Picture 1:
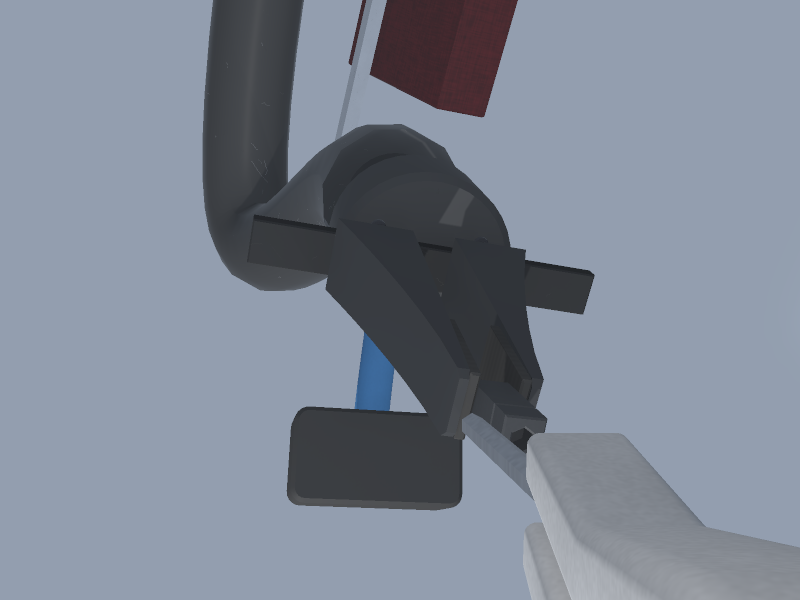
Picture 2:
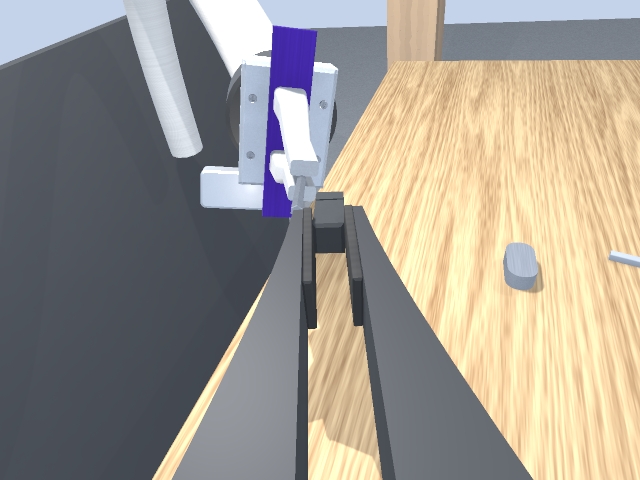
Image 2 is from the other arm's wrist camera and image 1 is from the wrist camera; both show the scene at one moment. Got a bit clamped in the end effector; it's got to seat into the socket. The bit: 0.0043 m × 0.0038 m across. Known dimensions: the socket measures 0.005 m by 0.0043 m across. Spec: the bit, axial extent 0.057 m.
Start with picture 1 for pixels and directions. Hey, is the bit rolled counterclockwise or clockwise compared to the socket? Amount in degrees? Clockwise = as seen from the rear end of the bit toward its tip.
10° counterclockwise
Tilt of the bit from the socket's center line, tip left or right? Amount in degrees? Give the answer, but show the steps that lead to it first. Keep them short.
Tip at (471, 424)
20 mm back along its center line: (504, 453)
If it were straight, that would be at (508, 468)
The difference has a component of 3.9 px left
At about 6.11 px/mm, that's 3.9 / 6.11 = 0.6 mm
Its rear end leans asin(0.6 / 20) = 2° that way, so its tip points right
=> 2° right
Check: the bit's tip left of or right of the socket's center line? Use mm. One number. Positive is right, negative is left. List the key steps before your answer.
Tip at (471, 424), socket at (522, 440)
Gap along the axis ≈ 3.2 mm
Pushed straight in, it lands at (466, 418)
Its miss has a component of 56.3 px left
Scale that way ≈ 5.14 px/mm
Offset = 56.3 / 5.14 = 11.0 mm
=> -11.0
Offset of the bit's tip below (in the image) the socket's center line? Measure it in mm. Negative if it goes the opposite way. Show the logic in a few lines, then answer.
Tip at (471, 424), socket at (522, 440)
Gap along the axis ≈ 3.2 mm
Pushed straight in, it lands at (466, 418)
Its miss has a component of 26.7 px up in the image
Scale that way ≈ 5.07 px/mm
Offset = 26.7 / 5.07 = 5.3 mm
=> -5.3
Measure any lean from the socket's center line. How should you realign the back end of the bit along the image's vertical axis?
Tilt it down
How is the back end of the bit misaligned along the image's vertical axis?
Tilted up
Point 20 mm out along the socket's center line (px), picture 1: (564, 485)
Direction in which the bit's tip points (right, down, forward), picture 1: [-0.17, -0.08, 0.98]
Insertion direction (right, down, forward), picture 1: [-0.20, -0.20, 0.96]
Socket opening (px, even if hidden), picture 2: (330, 204)
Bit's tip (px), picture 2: (296, 211)
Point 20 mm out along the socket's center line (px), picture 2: (331, 182)
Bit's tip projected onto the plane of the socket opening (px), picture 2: (295, 215)
